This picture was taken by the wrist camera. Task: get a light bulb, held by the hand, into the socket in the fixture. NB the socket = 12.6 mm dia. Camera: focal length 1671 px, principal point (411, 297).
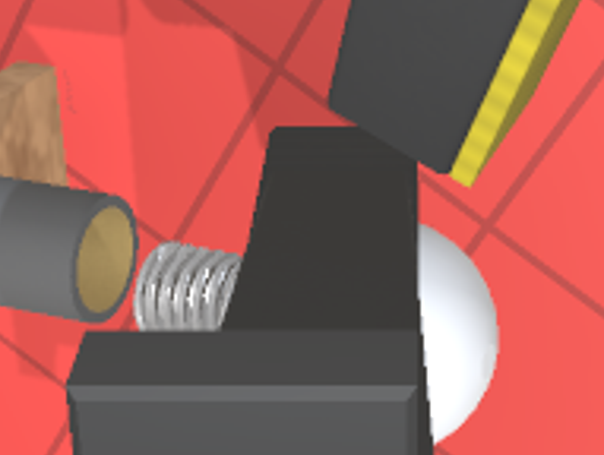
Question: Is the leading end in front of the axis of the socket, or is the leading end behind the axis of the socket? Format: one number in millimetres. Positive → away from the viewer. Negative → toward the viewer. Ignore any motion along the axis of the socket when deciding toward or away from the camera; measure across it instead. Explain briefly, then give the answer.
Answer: Leading end at (159, 289), socket at (105, 259)
Gap along the axis ≈ 8.2 mm
Pushed straight in, it lands at (96, 278)
Its miss has a component of 5.2 px toward the viewer
Scale that way ≈ 4.25 px/mm
Offset = 5.2 / 4.25 = 1.2 mm
=> -1.2

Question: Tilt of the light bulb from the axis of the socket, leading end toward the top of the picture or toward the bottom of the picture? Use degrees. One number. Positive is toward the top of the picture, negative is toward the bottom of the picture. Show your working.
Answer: Leading end at (159, 289)
30 mm back along its center line: (396, 341)
If it were straight, that would be at (402, 335)
The difference has a component of 7.2 px toward the bottom of the picture
At about 9.2 px/mm, that's 7.2 / 9.2 = 0.8 mm
Its tail end leans asin(0.8 / 30) = 2° that way, so its leading end points toward the top of the picture
=> 2

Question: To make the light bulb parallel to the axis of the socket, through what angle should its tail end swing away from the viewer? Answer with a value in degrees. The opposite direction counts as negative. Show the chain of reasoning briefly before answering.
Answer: If it were straight, the light bulb would be seen about 63° from end-on
It's seen about 60° from end-on
Its tail end leans 63 - 60 = 3° toward the viewer, so its leading end points away from the viewer
=> 3

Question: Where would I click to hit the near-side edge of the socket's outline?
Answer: (78, 254)

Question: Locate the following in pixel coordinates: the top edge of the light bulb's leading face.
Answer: (169, 240)

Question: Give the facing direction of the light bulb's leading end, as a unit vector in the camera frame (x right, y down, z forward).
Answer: [-0.91, -0.19, 0.37]

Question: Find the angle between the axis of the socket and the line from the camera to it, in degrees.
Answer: 61
